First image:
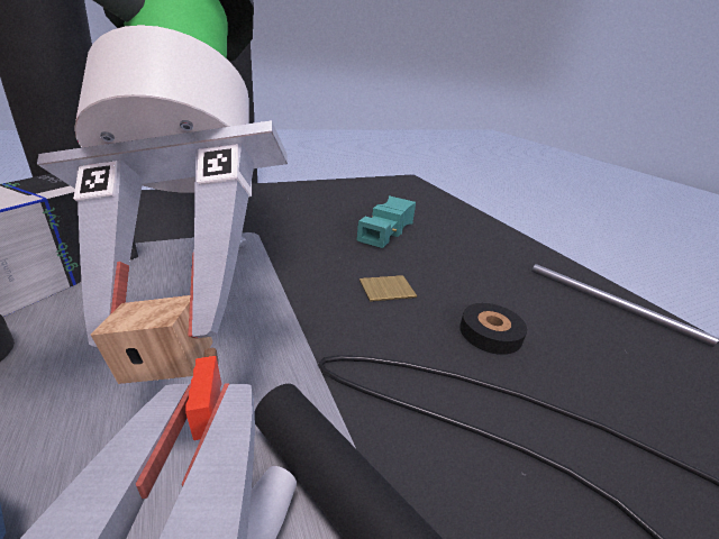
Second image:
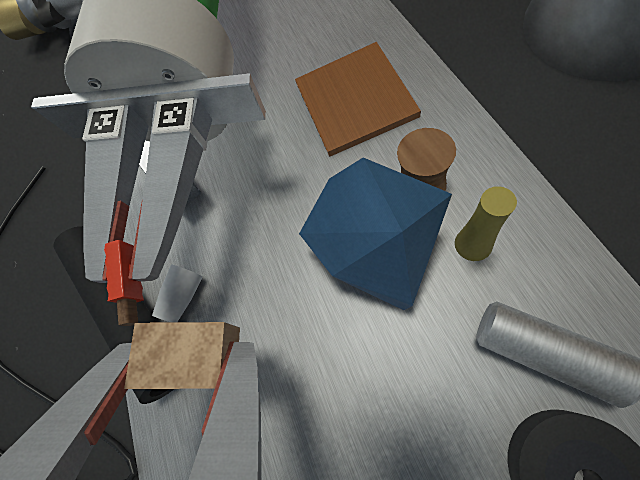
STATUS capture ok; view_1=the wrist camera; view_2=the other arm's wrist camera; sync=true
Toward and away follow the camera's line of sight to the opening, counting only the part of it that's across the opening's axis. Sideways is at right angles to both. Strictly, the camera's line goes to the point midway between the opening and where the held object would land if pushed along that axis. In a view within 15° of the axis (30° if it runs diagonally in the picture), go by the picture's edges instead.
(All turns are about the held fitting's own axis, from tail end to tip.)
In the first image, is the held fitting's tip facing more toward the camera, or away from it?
Away
